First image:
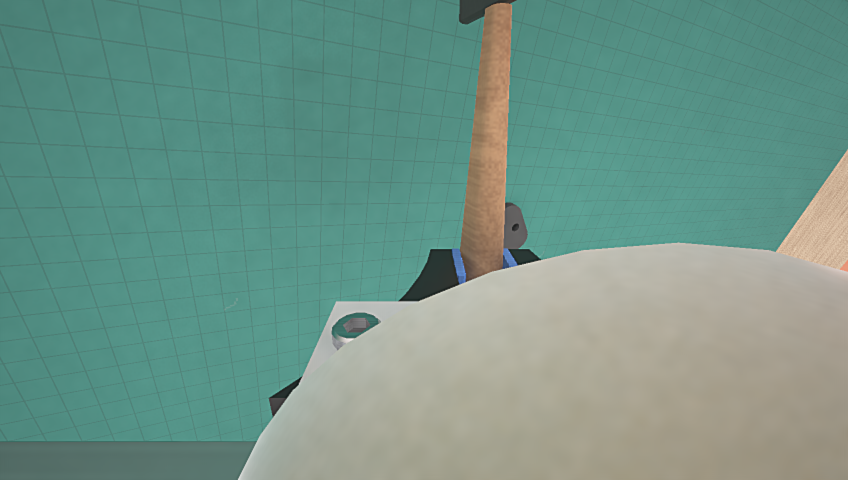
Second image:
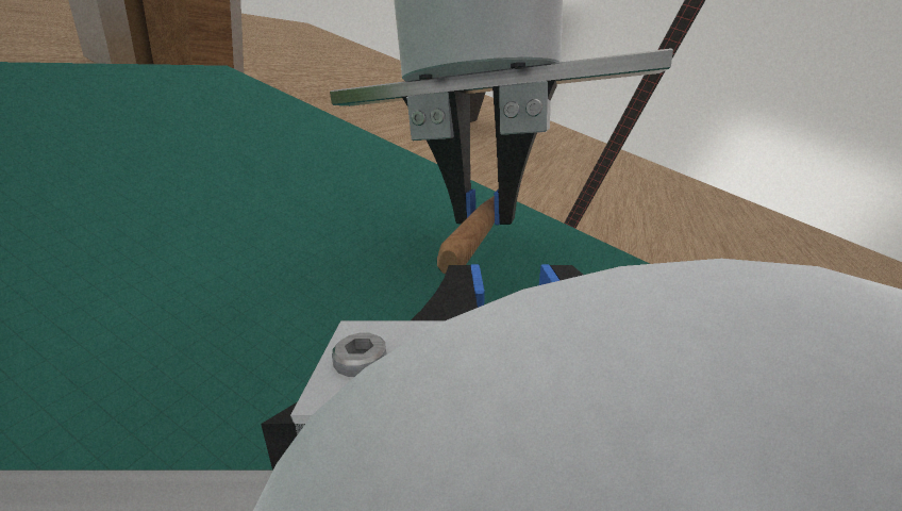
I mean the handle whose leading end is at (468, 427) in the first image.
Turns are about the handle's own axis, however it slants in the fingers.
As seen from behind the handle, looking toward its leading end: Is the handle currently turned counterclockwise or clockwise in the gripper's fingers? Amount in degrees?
Counterclockwise, 20°
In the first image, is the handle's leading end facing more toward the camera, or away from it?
Away
